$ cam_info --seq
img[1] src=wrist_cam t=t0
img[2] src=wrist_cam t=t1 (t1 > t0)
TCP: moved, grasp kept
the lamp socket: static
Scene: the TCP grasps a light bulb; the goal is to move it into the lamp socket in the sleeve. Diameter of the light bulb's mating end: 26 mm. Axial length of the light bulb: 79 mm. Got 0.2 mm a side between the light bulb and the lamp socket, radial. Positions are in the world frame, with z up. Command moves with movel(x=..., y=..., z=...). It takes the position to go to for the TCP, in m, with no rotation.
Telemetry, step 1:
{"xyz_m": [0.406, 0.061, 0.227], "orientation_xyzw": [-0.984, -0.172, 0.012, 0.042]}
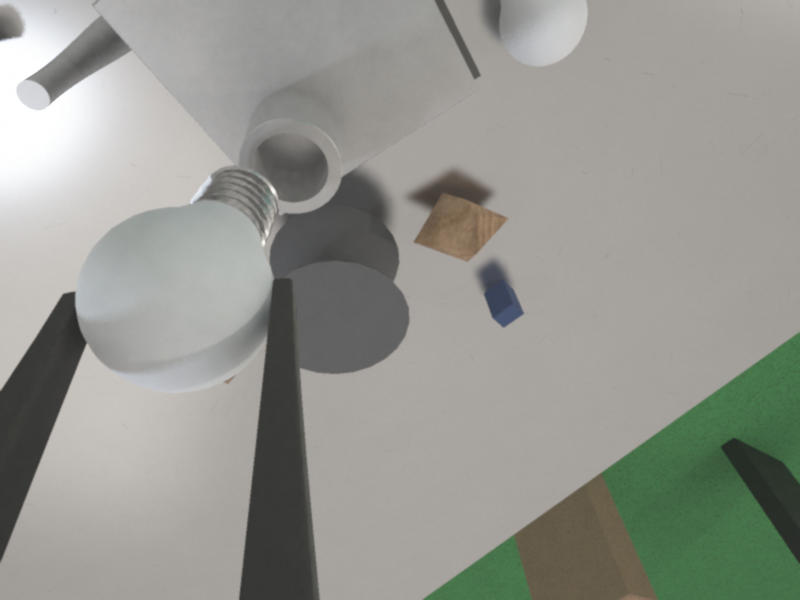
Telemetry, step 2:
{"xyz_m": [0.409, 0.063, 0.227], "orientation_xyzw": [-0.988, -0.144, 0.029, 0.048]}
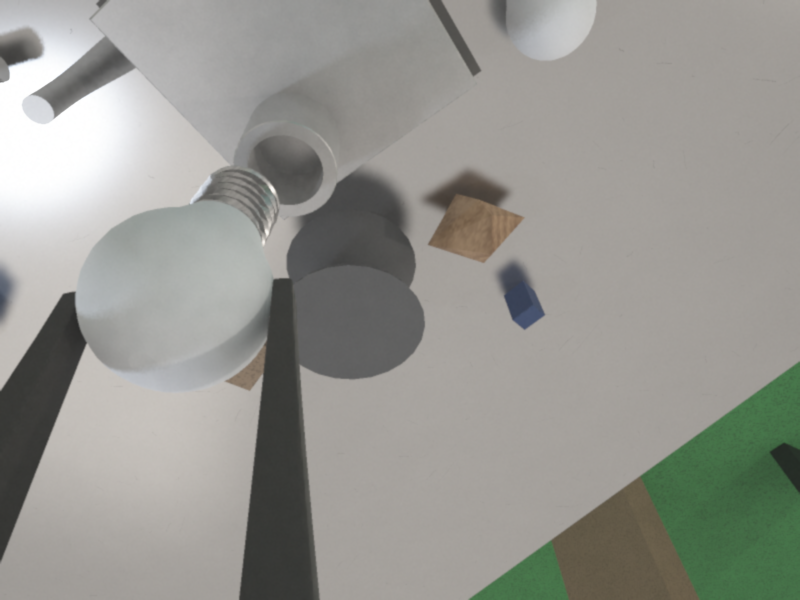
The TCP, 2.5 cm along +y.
movel(x=0.409, y=0.088, z=0.227)
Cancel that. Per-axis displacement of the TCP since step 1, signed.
[0.003, 0.002, 0.000]
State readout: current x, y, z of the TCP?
[0.409, 0.063, 0.227]
